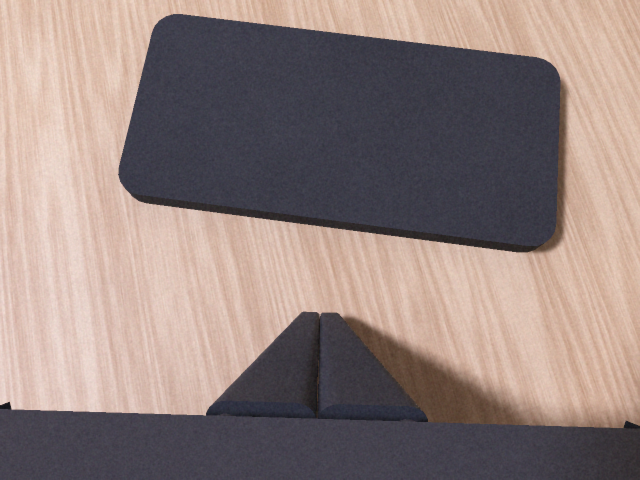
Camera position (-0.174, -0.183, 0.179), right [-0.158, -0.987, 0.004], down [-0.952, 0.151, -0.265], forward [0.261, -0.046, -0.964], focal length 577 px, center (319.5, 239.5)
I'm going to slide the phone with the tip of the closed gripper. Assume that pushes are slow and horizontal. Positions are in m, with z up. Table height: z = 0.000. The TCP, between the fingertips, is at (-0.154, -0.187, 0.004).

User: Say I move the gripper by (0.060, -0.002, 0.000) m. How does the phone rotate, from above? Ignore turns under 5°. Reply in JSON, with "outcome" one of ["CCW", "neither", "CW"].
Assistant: {"outcome": "CW"}

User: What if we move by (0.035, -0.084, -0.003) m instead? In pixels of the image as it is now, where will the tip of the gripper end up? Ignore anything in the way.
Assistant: (554, 183)
